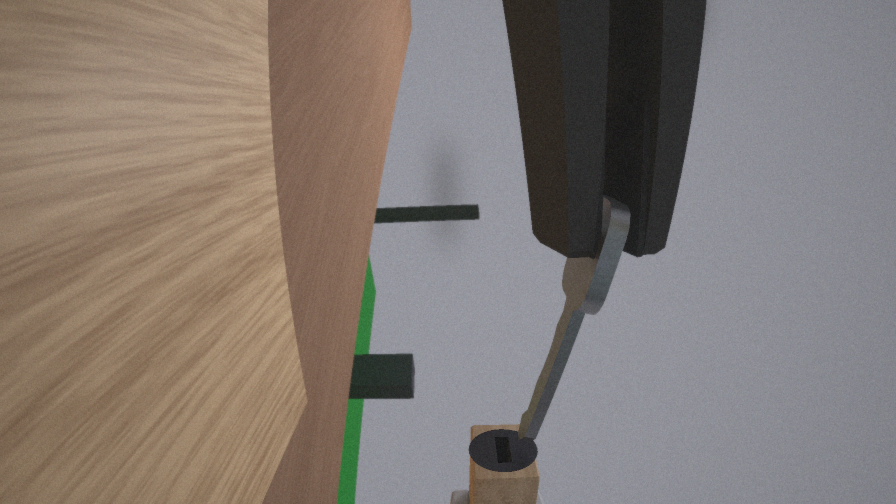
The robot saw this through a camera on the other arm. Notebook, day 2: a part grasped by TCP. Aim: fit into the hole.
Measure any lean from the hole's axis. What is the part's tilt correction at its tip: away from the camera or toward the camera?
The tip needs 2.6° away from the camera.
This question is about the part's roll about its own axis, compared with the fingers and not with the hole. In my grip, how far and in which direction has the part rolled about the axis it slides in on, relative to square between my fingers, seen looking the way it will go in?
14.7° clockwise
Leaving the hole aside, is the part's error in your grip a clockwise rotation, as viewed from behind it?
Yes
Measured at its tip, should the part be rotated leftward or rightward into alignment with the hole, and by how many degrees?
Rightward, 14.1°
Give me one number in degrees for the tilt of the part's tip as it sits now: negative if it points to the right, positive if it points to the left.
+14.1°
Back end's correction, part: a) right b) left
b
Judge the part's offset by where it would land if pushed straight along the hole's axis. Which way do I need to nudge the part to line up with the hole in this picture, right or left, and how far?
Left, 3.8 mm
